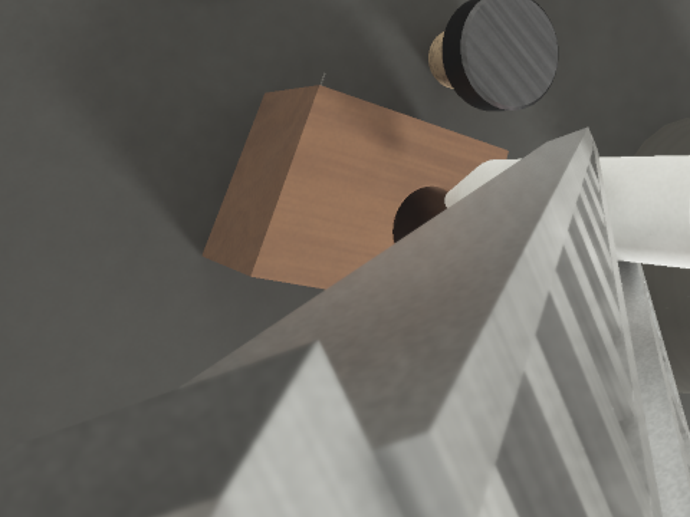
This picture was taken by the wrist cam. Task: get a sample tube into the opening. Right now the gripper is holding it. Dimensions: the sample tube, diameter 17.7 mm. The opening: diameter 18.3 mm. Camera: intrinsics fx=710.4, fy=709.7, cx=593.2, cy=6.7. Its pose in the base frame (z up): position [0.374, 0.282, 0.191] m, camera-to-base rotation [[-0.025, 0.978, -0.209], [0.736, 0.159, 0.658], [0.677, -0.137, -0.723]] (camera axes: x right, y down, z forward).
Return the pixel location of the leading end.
[453, 199]
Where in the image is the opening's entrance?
[429, 226]
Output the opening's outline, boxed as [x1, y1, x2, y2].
[393, 186, 462, 266]
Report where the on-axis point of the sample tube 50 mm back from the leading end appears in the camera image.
[612, 207]
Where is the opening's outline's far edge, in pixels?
[461, 230]
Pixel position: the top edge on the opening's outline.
[437, 186]
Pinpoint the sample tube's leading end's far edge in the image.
[461, 201]
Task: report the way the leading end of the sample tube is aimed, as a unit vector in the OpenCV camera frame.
[-0.71, 0.16, 0.69]
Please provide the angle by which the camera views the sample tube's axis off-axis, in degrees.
34°
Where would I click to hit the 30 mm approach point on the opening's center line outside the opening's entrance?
[503, 238]
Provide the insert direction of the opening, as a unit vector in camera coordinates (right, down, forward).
[-0.68, 0.14, 0.72]
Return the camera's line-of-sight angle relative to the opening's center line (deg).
31°
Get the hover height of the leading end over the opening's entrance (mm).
10.6 mm
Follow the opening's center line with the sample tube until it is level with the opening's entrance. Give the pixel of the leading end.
[429, 197]
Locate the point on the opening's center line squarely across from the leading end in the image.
[453, 230]
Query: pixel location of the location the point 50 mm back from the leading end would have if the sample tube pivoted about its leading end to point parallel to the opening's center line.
[603, 216]
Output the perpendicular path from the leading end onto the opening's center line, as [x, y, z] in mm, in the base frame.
[6.6, 0.5, 0.0]
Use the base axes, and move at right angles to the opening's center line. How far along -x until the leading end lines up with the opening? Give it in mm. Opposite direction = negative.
-6.6
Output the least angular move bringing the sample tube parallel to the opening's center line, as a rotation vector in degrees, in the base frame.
[2, 2, 0]
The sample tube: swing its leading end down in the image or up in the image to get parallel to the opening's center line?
up
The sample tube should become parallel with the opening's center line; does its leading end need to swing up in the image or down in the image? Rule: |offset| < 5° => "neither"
neither
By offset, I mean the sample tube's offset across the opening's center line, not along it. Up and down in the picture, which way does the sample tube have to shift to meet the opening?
Down
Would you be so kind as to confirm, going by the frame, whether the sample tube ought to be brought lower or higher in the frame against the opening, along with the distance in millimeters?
Lower, 6.5 mm
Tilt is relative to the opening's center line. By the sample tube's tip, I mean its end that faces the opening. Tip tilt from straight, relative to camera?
2° toward the camera.
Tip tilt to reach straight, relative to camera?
2° away from the camera.
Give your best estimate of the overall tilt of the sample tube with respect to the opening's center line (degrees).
3°
